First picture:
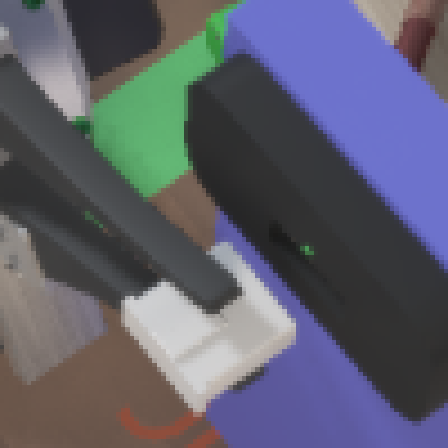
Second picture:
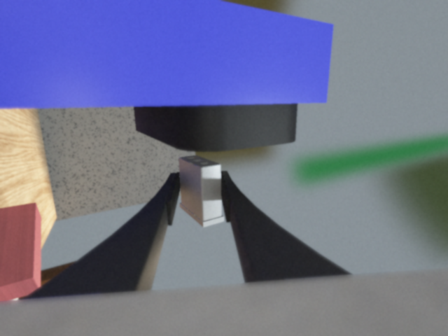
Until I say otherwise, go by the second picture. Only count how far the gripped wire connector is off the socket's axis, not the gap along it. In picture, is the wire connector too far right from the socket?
Yes
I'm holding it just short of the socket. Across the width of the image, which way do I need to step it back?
To the left.
